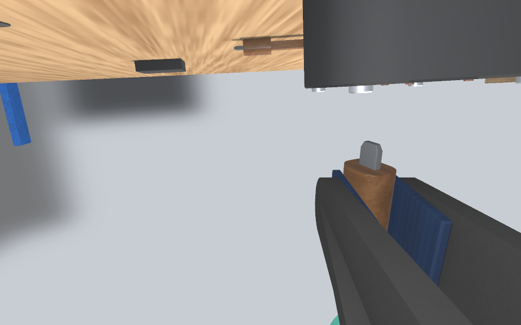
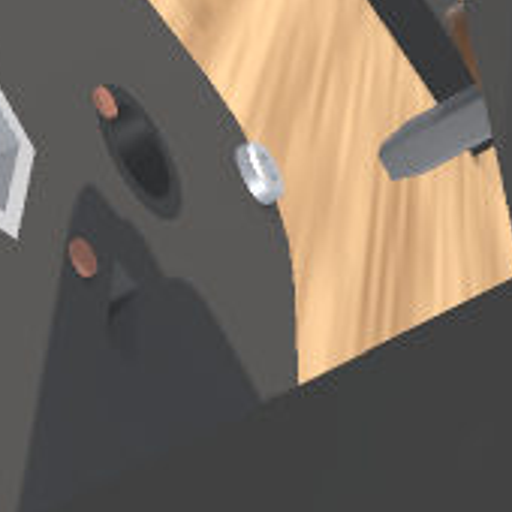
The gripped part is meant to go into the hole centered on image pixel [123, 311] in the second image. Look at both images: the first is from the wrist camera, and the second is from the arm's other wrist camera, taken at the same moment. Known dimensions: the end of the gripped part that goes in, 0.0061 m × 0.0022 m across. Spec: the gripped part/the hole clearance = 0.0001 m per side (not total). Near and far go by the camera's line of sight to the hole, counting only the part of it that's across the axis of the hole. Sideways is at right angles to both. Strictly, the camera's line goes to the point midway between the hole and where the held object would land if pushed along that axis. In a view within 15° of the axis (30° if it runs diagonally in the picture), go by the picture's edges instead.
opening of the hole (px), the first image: (392, 83)
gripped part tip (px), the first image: (372, 142)
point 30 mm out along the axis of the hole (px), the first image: (387, 199)
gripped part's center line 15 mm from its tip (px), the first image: (366, 192)
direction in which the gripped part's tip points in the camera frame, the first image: [-0.01, -0.95, -0.33]
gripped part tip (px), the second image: (387, 161)
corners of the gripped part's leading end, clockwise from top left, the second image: (382, 142), (397, 167), (392, 181), (377, 155)
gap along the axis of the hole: 15 mm
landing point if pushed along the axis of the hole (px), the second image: (156, 283)
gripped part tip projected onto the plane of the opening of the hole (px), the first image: (374, 84)
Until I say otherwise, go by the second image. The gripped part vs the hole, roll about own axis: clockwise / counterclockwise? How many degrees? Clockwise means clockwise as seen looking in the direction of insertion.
clockwise, 26°
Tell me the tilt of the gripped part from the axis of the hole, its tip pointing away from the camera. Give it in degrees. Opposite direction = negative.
-6
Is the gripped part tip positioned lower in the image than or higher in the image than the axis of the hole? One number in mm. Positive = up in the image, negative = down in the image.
1
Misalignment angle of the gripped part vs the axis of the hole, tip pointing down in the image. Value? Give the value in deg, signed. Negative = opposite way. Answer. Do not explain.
1
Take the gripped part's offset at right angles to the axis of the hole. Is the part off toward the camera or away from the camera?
away from the camera
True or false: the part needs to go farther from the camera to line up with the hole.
False
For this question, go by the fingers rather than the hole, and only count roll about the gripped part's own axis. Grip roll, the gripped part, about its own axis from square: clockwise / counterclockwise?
clockwise
